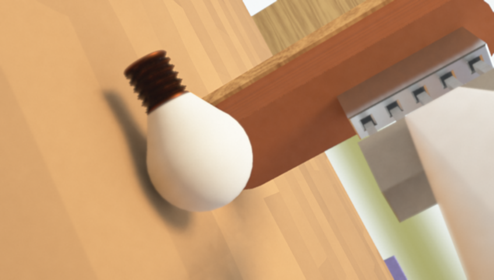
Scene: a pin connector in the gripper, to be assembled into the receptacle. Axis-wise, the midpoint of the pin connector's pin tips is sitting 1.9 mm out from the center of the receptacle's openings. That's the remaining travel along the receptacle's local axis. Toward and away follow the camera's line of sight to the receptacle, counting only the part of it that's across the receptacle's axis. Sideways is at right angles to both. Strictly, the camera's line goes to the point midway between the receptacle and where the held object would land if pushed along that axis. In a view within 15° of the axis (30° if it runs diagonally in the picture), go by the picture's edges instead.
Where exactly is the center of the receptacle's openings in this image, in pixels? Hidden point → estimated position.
(420, 94)
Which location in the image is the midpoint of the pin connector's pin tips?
(422, 97)
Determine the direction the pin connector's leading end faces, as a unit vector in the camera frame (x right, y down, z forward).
[0.00, -0.42, 0.91]
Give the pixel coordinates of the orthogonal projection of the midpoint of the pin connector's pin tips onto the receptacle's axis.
(423, 97)
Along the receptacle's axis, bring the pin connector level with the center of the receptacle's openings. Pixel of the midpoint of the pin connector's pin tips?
(419, 94)
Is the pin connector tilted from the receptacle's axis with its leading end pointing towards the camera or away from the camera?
Away
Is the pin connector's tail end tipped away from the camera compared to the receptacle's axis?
No
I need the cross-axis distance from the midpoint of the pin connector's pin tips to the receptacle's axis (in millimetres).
0
